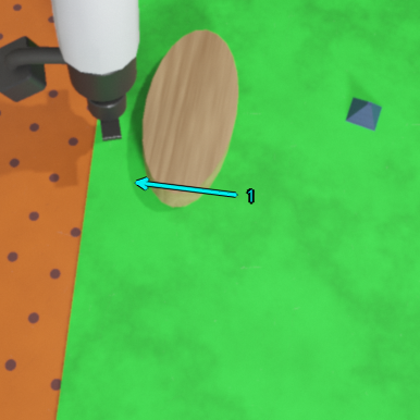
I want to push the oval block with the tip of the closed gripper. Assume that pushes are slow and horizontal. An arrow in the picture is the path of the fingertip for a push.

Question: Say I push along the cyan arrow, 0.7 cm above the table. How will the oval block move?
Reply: It slides, and turns clockwise by about 35° (seen from above).

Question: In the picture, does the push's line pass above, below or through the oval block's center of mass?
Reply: Below it

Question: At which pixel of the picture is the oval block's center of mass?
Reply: (190, 115)

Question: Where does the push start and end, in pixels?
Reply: From (235, 194) to (137, 182)
